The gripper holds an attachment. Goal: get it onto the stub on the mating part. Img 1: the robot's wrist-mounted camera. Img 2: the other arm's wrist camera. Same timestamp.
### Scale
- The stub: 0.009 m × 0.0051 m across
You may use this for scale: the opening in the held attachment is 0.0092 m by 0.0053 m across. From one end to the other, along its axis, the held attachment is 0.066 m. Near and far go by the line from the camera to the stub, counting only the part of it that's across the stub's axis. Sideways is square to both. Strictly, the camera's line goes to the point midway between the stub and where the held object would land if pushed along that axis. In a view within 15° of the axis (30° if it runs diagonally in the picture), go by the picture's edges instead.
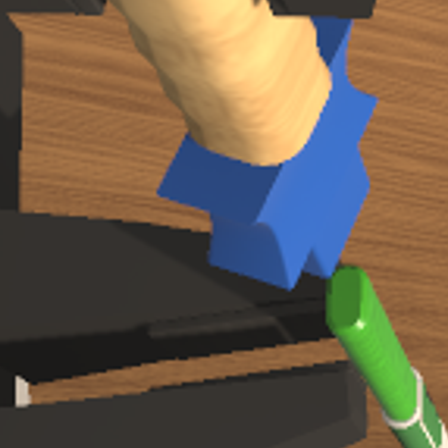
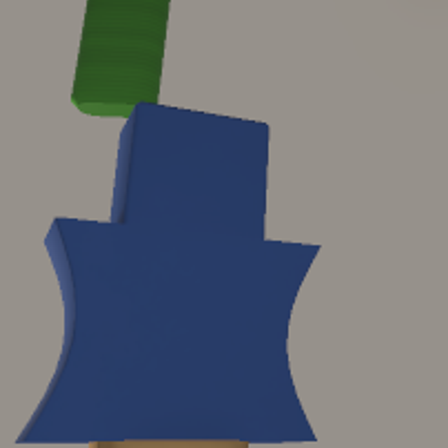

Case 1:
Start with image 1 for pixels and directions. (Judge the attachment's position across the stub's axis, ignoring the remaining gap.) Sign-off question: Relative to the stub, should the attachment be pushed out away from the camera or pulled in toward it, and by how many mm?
In toward the camera, 9.7 mm
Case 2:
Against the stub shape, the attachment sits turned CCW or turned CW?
CW
